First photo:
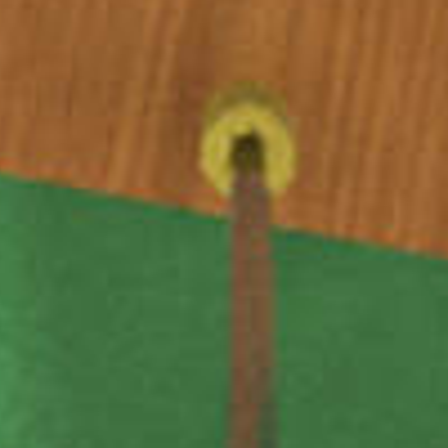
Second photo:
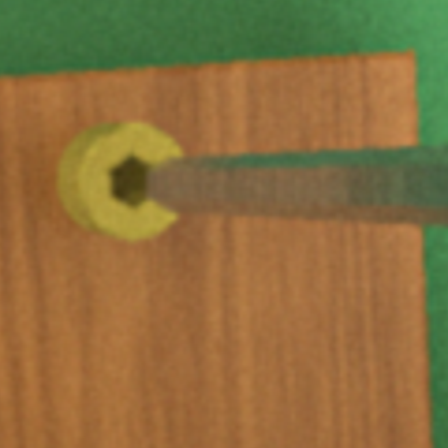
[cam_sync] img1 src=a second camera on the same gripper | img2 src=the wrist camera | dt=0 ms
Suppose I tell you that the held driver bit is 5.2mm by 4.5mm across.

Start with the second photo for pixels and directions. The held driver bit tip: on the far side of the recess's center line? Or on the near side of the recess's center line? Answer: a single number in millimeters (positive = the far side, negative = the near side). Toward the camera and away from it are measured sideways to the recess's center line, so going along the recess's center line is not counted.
0.0
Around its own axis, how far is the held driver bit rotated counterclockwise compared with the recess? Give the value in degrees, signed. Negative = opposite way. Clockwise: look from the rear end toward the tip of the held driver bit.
-5
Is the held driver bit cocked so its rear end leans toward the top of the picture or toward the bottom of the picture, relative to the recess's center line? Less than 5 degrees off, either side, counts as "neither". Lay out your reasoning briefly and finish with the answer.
Tip at (168, 184)
30 mm back along its center line: (329, 185)
If it were straight, that would be at (330, 204)
The difference has a component of 19.3 px toward the top of the picture
At about 13.56 px/mm, that's 19.3 / 13.56 = 1.4 mm
Its rear end leans asin(1.4 / 30) = 3° that way, so its tip points toward the bottom of the picture
=> neither
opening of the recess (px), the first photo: (248, 156)
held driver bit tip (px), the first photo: (248, 190)
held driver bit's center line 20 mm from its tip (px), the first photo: (248, 294)
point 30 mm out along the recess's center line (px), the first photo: (251, 294)
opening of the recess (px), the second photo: (135, 182)
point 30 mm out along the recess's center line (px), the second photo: (277, 200)
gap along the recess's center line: 8.1 mm
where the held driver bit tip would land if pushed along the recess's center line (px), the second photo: (136, 180)
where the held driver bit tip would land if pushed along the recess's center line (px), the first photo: (247, 157)
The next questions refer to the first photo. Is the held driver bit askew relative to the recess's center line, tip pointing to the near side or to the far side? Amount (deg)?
near side, 3 degrees
